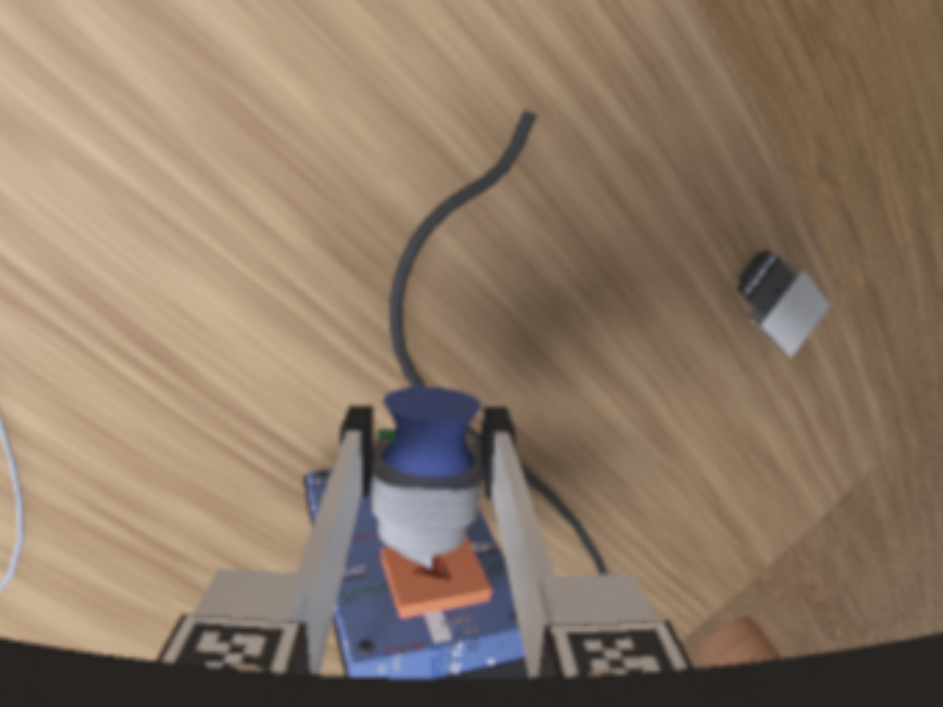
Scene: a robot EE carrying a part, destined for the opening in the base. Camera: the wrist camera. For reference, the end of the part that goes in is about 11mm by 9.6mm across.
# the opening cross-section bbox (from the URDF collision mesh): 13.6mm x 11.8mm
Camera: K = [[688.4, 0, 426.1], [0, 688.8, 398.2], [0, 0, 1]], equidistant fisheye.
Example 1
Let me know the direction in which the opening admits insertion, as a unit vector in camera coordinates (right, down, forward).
[-0.01, 0.85, 0.52]
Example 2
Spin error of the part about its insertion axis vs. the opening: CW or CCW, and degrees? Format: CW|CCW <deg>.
CW 16
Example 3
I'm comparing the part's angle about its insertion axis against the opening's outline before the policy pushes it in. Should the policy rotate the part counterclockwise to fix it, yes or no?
Yes.
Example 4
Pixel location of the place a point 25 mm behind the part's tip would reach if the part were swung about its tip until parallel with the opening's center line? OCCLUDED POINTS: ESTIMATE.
[420, 492]
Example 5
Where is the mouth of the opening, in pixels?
[434, 568]
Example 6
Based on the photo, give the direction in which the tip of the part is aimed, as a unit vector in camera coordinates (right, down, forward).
[-0.06, 0.84, 0.54]
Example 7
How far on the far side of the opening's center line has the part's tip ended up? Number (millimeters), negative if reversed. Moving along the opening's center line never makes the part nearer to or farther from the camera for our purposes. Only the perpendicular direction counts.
-4.0
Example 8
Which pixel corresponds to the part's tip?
[420, 555]
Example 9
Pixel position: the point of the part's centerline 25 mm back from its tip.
[425, 493]
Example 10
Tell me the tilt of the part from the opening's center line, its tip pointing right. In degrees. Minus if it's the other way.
-3
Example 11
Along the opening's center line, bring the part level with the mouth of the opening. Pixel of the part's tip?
[420, 577]
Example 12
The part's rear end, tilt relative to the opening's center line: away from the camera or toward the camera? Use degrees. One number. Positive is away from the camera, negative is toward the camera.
-1
